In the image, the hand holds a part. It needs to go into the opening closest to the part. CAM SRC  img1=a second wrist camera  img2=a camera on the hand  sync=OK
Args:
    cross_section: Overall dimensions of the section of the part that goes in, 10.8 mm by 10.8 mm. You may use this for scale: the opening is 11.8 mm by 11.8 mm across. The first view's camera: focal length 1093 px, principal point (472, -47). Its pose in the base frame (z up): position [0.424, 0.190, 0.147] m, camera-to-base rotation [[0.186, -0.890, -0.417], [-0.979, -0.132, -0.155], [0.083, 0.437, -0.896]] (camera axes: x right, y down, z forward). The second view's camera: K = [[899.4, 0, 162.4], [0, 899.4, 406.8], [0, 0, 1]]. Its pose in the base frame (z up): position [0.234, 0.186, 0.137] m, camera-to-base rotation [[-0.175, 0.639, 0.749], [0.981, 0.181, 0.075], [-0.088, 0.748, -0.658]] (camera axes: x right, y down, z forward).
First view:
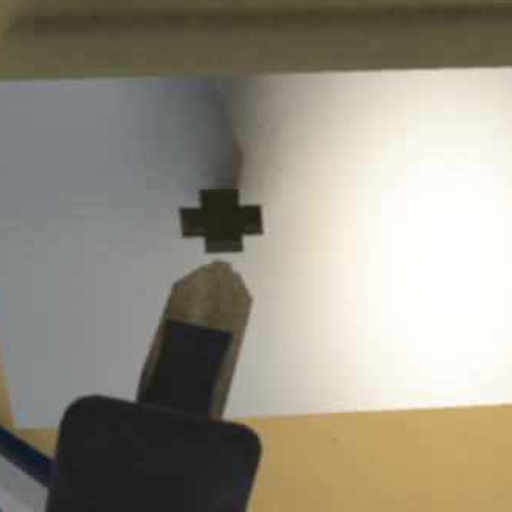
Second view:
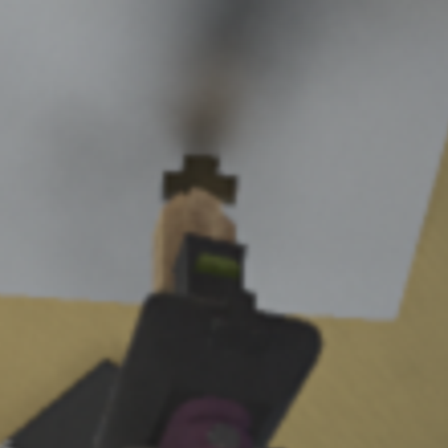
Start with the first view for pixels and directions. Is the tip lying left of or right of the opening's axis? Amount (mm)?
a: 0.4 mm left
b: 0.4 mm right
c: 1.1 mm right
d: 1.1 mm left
c

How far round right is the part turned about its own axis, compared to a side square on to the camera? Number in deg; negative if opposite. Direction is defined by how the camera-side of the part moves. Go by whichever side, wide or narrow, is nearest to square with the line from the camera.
-3

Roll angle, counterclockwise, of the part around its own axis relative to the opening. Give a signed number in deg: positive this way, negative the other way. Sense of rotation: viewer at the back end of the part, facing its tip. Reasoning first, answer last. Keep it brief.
Across its tip, its midline runs from (202, 270) to (237, 278)
Matched to the opening, that would run from (202, 274) to (237, 274)
So it's rolled about 15° clockwise
=> -15

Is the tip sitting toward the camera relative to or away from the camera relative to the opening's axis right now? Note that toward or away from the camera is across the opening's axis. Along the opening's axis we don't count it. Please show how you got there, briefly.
The first view: tip at (219, 274), opening at (221, 221)
The second view: tip at (193, 203), opening at (199, 188)
Let g be the gap along the axis, d the offset away from the first view's camera, and s the offset to the right in the first view
s ≈ 1.1 mm
In the first view it looks 7.1 mm out along the axis: 0.64 g + 0.77 d = 7.1
In the second view it looks 2.2 mm out along the axis: 0.57 g - 0.81 d - 0.14 s = 2.2
Solving: g = 7.9 mm, d = 2.7 mm
=> away

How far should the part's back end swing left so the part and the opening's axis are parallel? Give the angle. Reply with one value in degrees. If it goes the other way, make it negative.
-5

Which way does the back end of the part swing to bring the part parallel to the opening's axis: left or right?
right
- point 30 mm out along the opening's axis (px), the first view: (190, 384)
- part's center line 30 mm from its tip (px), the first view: (164, 453)
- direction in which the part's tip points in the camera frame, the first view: [0.00, -0.42, 0.91]
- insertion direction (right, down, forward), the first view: [-0.08, -0.44, 0.90]
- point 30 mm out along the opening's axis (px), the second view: (185, 319)
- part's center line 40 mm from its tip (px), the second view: (200, 410)
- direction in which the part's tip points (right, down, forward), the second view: [0.00, -0.76, 0.65]
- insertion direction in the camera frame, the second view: [0.09, -0.75, 0.66]
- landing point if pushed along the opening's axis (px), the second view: (196, 172)
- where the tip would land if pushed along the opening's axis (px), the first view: (226, 236)
